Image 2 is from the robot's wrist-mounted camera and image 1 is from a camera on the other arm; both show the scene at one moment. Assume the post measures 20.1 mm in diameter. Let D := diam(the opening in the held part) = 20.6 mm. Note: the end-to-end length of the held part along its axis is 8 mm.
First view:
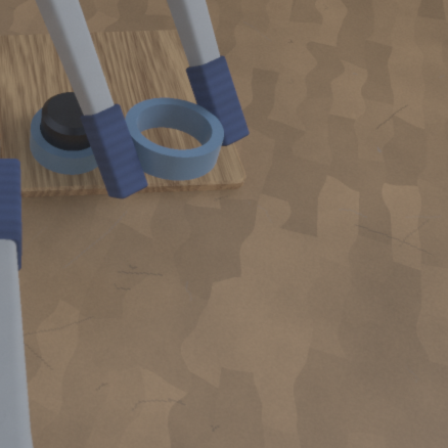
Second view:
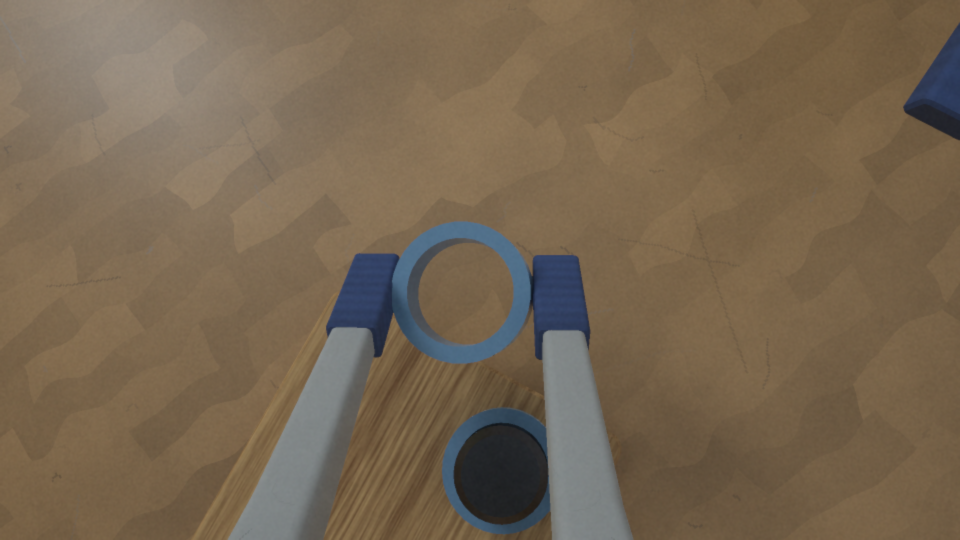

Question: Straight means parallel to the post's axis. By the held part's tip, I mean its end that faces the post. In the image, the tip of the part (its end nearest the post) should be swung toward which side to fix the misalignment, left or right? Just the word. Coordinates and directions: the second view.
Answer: left
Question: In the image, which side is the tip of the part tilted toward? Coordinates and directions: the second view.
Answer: Right
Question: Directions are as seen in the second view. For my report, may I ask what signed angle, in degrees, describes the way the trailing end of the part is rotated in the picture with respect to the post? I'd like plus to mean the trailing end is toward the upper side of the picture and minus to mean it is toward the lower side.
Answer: -6°
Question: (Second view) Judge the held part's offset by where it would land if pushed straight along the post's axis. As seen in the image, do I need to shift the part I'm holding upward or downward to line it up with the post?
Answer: downward
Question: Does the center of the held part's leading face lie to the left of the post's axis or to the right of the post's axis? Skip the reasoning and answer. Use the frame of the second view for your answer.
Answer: Left
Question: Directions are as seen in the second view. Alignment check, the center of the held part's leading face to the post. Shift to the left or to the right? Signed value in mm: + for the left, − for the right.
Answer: -6.0
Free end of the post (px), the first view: (72, 109)
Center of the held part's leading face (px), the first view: (168, 149)
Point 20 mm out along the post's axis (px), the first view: (78, 62)
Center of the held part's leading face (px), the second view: (467, 293)
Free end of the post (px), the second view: (500, 475)
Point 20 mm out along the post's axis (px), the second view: (495, 491)
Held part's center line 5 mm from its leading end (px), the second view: (463, 292)
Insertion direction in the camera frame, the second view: [0.06, 0.19, 0.98]
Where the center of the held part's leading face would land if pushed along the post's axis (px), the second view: (472, 301)
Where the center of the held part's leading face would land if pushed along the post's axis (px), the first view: (160, 176)
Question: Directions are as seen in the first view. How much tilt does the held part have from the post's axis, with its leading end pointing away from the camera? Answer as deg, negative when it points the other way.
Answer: -8
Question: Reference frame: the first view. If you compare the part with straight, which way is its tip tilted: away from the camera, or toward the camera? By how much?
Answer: Toward the camera, 8 degrees
